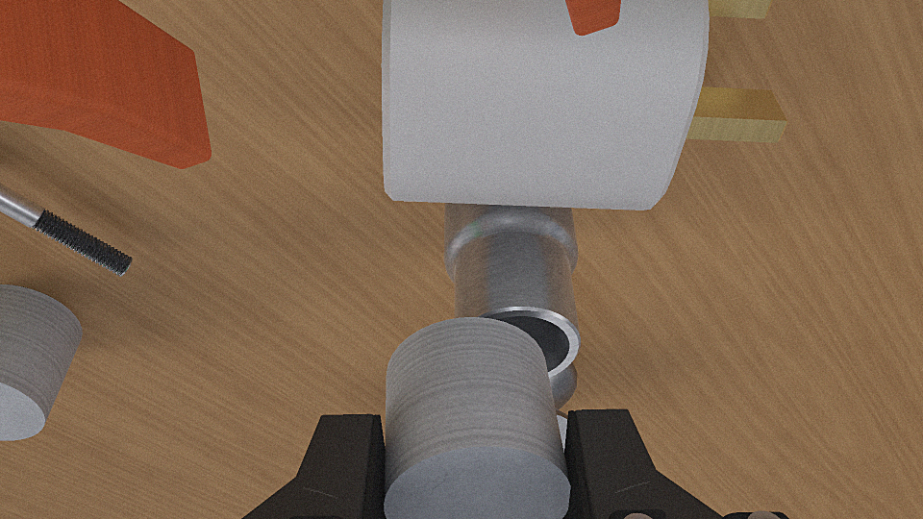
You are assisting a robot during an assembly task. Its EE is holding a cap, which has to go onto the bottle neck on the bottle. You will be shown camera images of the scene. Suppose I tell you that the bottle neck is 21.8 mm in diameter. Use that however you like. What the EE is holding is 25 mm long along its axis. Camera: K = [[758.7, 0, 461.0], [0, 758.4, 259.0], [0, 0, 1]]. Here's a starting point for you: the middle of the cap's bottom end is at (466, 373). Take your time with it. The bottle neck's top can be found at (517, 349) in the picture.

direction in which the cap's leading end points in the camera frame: [-0.06, -0.63, 0.77]
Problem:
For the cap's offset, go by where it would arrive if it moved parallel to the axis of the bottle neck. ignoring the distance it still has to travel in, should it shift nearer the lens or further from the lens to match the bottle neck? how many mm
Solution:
nearer the lens, 0.8 mm
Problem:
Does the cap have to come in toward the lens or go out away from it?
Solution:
in
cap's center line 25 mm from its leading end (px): (478, 503)
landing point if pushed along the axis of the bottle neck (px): (466, 354)
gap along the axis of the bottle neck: 4.1 mm
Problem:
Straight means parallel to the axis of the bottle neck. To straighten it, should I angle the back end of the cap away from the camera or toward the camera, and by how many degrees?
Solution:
Away from the camera, 7 degrees
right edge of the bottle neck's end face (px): (578, 346)
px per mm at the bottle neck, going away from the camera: 3.5
